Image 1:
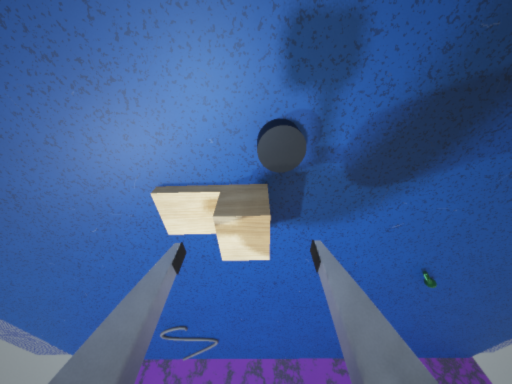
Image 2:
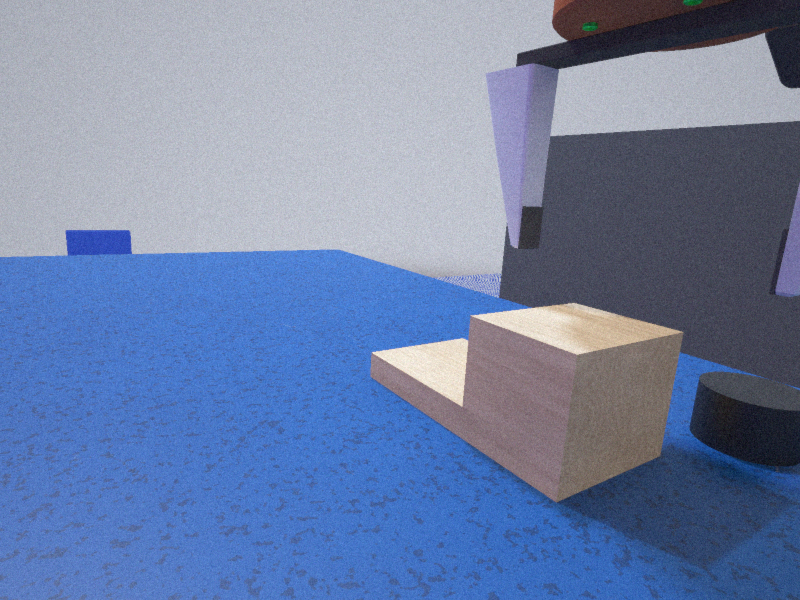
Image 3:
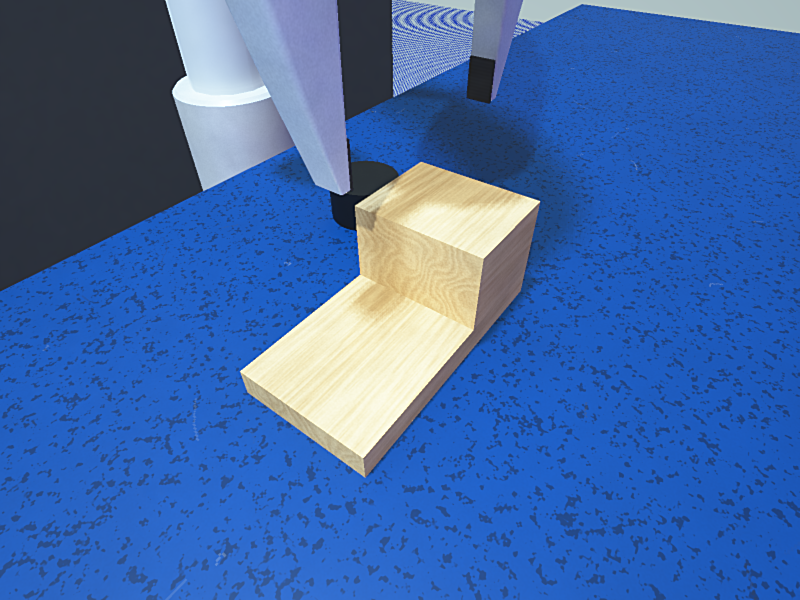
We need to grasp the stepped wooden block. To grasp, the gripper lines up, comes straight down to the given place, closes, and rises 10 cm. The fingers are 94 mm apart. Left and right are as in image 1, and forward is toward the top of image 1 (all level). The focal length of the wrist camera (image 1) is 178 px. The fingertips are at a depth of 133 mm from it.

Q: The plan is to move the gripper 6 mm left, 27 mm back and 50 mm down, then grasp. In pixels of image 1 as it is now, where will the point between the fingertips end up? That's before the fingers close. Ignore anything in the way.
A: (244, 224)

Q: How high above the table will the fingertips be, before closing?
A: 20 mm

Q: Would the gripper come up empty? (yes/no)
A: no
